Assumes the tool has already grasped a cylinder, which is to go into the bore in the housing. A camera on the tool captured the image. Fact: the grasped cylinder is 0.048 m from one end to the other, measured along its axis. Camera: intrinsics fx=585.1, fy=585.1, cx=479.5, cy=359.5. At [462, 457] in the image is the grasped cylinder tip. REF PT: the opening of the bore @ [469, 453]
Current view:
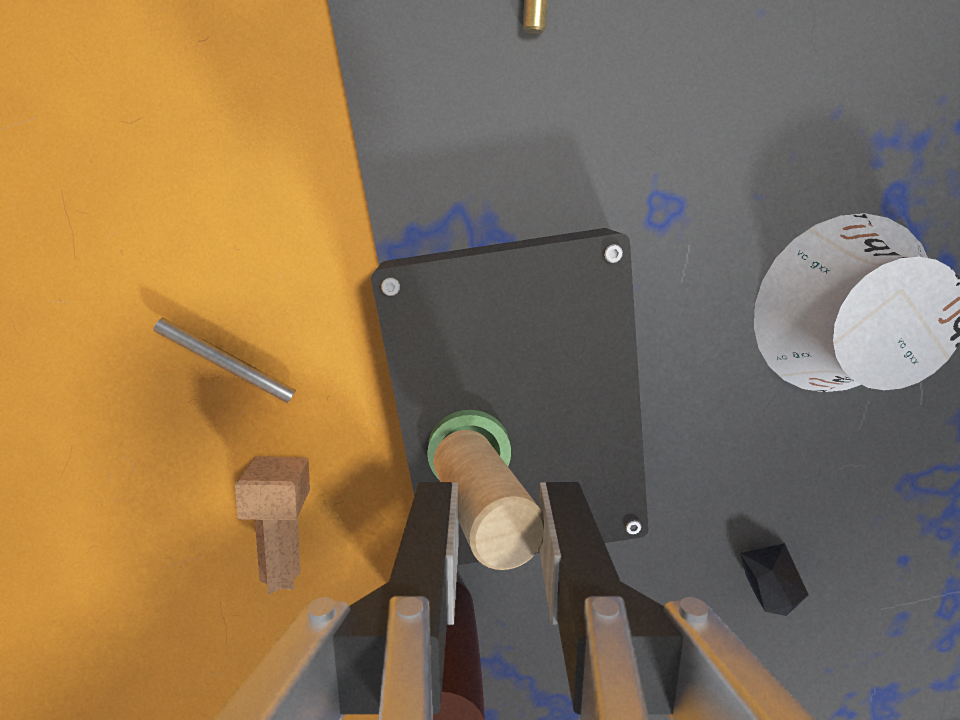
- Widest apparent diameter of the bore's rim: 62 px
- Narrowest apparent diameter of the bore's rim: 56 px
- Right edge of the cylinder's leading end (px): [488, 453]
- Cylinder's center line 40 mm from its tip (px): [499, 519]
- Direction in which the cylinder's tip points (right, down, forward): [-0.25, -0.22, 0.94]
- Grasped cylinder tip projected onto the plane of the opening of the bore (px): [462, 446]
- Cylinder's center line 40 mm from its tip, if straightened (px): [465, 532]
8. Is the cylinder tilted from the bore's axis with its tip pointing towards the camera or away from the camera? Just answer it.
Away
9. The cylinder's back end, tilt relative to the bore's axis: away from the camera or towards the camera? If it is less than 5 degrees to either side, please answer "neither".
neither
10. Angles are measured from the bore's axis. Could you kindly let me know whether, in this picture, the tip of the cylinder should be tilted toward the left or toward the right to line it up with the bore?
The tip should be tilted toward the right.
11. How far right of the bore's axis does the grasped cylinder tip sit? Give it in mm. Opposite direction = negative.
-2.2
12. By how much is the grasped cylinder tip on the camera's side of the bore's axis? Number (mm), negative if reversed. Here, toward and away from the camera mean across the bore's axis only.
+2.9
